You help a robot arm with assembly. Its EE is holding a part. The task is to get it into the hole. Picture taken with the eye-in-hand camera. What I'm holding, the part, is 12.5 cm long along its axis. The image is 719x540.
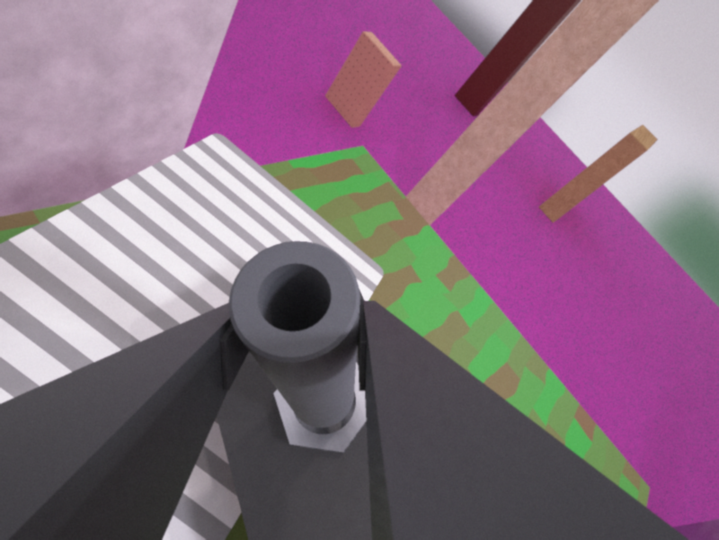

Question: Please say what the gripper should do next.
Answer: It's lined up and straight, so slide it straight in.
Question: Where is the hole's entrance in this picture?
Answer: (324,400)
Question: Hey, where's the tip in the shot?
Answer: (322,393)
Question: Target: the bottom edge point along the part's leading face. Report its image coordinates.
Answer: (320,427)
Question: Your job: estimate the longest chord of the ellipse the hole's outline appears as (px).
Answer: 66 px
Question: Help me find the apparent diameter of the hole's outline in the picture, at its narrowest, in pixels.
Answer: 63 px
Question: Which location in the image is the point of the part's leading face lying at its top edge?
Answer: (323,362)
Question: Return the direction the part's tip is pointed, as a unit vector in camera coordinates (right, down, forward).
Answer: [-0.02, 0.43, 0.90]
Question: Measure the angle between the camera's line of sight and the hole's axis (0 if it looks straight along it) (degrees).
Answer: 10 degrees
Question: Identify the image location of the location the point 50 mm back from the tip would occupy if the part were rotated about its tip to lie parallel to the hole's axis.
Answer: (315,369)
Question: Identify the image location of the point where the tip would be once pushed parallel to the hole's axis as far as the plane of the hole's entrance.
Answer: (323,400)
